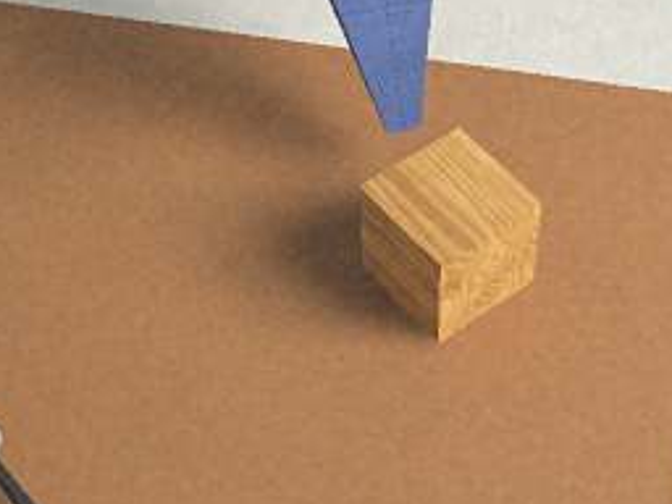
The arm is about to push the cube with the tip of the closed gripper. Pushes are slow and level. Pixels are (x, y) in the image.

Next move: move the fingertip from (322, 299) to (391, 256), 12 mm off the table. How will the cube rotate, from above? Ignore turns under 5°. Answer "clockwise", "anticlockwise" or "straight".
clockwise
